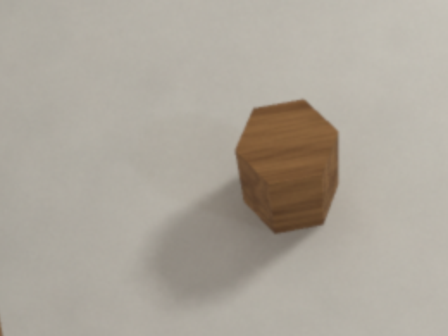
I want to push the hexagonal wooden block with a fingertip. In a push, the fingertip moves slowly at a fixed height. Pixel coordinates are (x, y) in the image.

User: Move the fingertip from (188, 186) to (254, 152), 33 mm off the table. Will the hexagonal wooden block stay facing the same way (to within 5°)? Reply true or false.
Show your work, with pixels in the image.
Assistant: In the image, it goes mostly right.
The center of mass is at (289, 167). Projected to the push's height, it's at (288, 154).
The push's line passes above the center of mass.
Pushing right, above the center of mass, turns it clockwise.
Answer: false
